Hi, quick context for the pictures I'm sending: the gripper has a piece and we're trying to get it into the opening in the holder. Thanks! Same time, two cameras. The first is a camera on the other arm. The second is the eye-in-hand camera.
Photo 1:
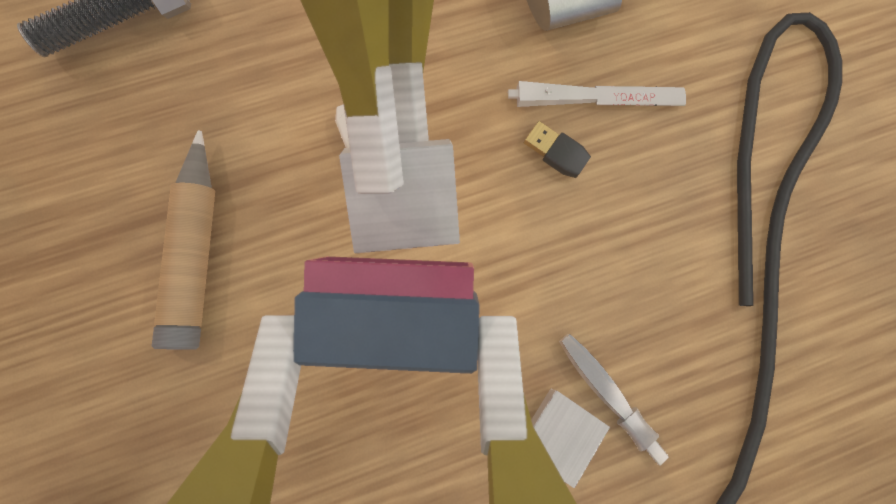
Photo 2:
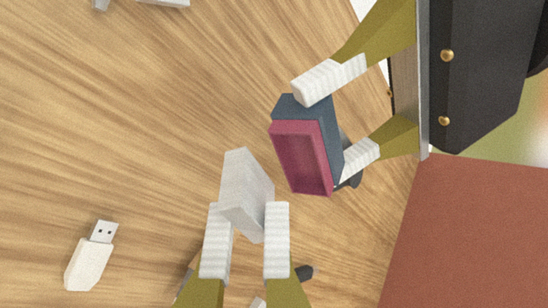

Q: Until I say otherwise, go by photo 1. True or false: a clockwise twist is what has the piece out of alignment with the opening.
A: False
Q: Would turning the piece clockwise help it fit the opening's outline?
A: Yes.
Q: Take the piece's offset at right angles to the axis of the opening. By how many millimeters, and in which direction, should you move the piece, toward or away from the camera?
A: 21 mm toward the camera
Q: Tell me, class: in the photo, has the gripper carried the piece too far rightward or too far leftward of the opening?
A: It has carried it too far rightward.
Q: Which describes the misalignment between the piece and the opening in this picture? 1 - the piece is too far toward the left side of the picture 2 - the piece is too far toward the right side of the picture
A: 2
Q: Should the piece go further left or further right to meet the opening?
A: left
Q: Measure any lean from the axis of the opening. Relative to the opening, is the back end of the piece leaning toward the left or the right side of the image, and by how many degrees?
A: Toward the left side, 8.2 degrees
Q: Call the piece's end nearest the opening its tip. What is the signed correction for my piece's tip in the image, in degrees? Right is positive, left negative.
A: -8.2°
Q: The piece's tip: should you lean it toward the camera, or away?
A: toward
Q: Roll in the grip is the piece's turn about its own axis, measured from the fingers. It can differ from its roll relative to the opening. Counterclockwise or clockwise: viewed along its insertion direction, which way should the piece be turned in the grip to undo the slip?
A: It should be turned clockwise in the grip.
